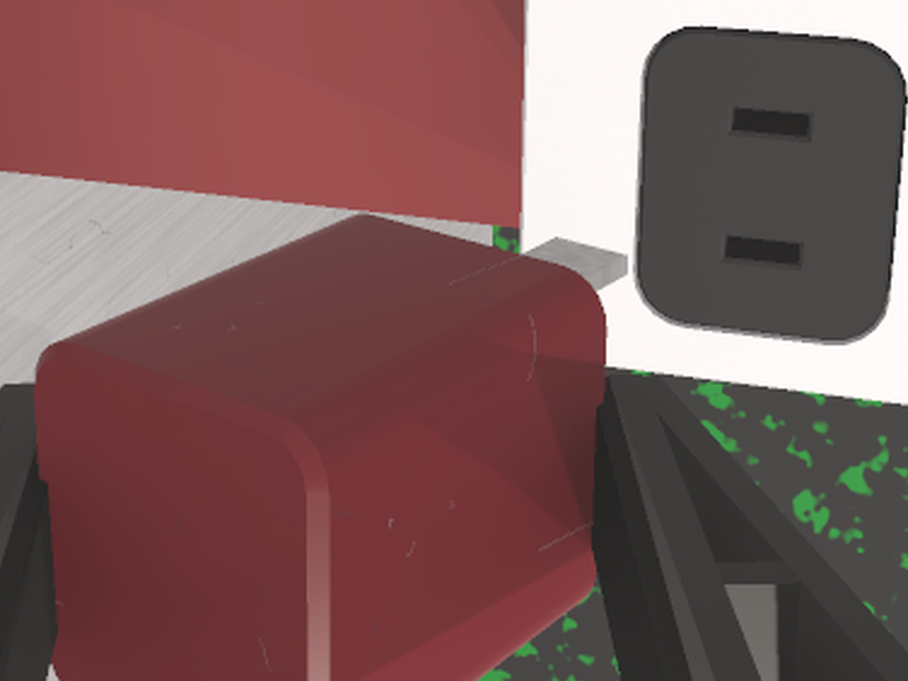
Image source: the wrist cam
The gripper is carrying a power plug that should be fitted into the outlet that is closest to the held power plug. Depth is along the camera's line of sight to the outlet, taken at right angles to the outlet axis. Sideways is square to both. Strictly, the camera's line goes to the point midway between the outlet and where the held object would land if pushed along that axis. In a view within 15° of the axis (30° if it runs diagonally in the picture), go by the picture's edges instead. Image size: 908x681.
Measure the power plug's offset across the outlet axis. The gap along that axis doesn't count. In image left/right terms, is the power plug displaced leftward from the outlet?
Yes
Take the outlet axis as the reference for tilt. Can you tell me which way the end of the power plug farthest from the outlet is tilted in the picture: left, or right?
Left
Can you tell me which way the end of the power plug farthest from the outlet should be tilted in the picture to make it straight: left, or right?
Right
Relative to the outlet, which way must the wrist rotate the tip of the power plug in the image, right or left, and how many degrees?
Left, 18.7 degrees
